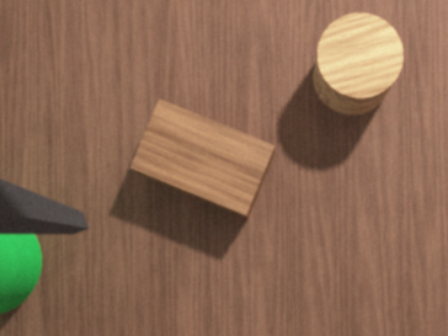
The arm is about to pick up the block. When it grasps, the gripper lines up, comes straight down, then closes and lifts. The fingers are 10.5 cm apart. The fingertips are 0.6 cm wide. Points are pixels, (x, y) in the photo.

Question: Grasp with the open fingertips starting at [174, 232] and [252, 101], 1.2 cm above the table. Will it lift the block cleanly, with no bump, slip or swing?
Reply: Yes.
